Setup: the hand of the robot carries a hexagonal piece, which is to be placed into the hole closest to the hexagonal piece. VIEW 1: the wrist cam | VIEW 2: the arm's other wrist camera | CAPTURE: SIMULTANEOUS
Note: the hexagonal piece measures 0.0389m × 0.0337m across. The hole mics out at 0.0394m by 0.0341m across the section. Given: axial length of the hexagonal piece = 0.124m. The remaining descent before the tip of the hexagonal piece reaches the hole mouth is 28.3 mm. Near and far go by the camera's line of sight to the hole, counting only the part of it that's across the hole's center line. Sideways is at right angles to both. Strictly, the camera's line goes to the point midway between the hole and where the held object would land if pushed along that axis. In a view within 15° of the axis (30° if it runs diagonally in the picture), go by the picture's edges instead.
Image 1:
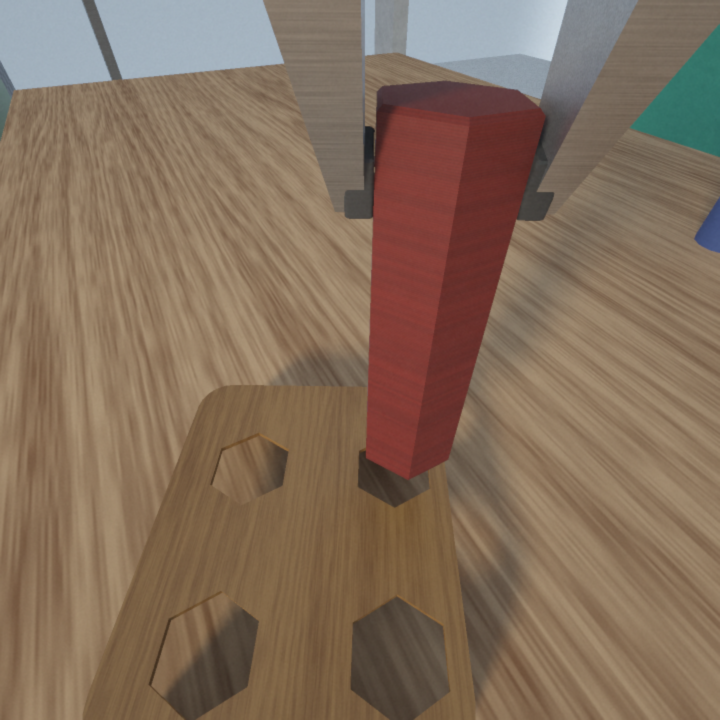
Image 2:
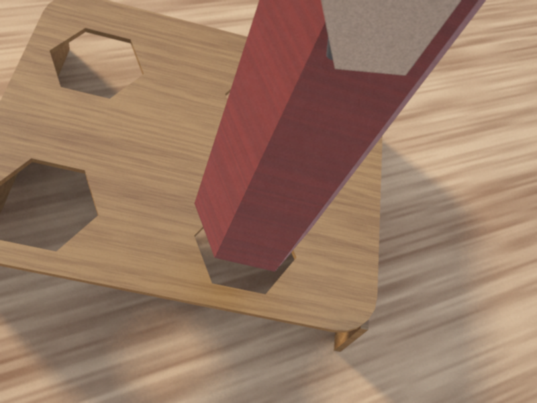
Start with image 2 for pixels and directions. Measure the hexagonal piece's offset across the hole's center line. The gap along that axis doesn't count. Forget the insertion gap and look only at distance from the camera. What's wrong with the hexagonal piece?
Too close to the camera.
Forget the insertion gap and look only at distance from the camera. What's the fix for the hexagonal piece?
Move it away from the camera.
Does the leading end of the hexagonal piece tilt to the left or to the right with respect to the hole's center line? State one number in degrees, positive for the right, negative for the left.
-3
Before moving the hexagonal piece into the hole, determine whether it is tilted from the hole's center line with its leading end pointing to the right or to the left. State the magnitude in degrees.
left, 3°
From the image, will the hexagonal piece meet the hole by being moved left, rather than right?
No
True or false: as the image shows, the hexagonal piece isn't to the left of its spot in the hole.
False
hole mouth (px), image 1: (393, 468)
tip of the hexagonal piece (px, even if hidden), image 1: (405, 441)
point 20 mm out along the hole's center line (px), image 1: (395, 446)
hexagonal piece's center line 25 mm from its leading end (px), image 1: (411, 402)
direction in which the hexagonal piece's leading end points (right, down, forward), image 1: [-0.02, 0.72, 0.70]
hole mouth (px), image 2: (245, 246)
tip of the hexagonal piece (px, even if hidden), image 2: (251, 219)
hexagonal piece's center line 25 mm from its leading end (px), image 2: (271, 182)
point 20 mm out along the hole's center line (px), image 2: (256, 222)
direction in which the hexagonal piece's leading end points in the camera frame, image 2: [-0.25, 0.45, 0.85]
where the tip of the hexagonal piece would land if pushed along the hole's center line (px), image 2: (237, 253)
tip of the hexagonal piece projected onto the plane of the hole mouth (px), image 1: (401, 474)
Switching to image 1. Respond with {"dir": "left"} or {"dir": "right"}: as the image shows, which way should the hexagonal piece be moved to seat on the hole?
{"dir": "left"}
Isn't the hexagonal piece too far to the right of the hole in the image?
Yes
